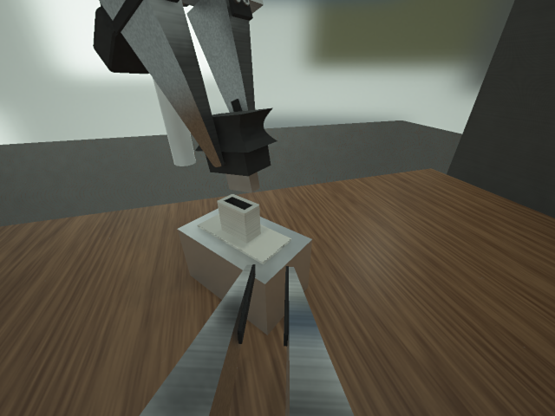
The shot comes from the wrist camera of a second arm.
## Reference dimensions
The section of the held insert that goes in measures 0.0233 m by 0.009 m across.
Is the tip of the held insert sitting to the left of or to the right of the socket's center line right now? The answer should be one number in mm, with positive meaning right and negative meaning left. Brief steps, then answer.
Tip at (244, 189), socket at (237, 202)
Gap along the axis ≈ 13.5 mm
Pushed straight in, it lands at (245, 204)
Its miss has a component of 7.7 px right
Scale that way ≈ 1.29 px/mm
Offset = 7.7 / 1.29 = 6.0 mm
Final answer: 6.0

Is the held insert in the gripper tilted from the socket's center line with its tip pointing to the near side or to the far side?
near side

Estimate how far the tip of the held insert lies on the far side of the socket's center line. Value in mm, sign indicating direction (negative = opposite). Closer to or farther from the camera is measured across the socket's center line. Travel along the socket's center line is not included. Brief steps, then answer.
Tip at (244, 189), socket at (237, 202)
Gap along the axis ≈ 13.5 mm
Pushed straight in, it lands at (245, 204)
Its miss has a component of 2.5 px to the near side
Scale that way ≈ 0.61 px/mm
Offset = 2.5 / 0.61 = 4.1 mm
Final answer: -4.1

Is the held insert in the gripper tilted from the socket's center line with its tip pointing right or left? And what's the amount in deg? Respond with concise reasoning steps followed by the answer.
Tip at (244, 189)
50 mm back along its center line: (229, 117)
If it were straight, that would be at (238, 118)
The difference has a component of 8.8 px left
At about 1.58 px/mm, that's 8.8 / 1.58 = 5.6 mm
Its upper end leans asin(5.6 / 50) = 6° that way, so its tip points right
Final answer: 6° right
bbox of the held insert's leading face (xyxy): [230, 185, 259, 192]
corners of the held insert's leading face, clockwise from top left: (230, 189), (237, 185), (259, 188), (251, 192)
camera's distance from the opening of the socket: 18.5 cm
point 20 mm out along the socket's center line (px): (235, 179)
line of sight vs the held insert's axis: 70°
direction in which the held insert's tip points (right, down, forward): [0.12, 0.89, 0.44]
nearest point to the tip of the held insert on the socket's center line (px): (236, 187)
